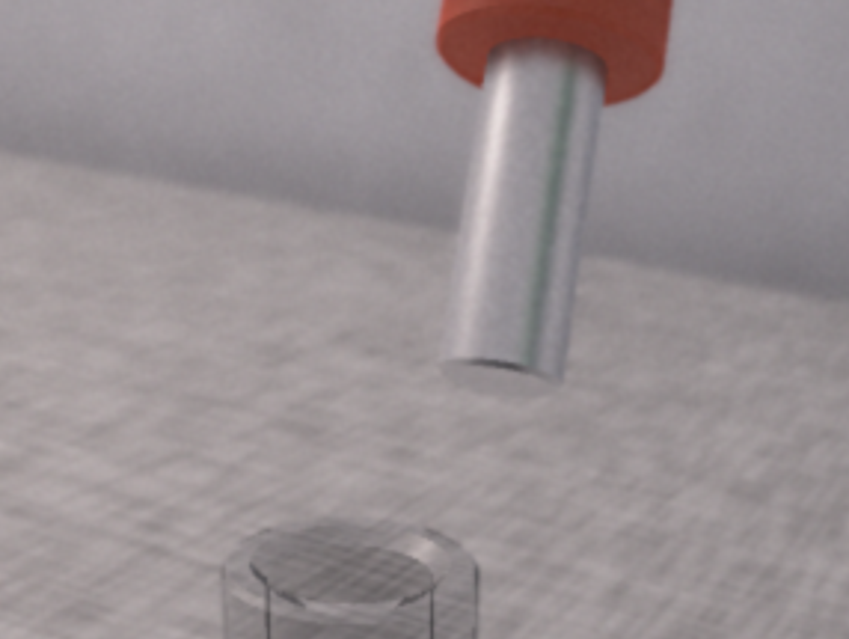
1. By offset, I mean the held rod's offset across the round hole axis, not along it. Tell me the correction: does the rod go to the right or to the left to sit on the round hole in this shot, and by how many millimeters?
To the left, 9.0 millimeters

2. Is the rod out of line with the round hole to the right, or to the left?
right

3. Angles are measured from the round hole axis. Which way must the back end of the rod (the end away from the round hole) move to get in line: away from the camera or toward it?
Toward it

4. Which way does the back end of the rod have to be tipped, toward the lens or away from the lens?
Toward the lens

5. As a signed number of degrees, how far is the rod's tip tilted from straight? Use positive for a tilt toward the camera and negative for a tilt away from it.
+30°

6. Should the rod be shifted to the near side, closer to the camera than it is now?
Yes

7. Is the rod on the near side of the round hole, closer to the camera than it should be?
No

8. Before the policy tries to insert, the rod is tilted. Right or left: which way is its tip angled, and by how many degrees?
Left, 8 degrees
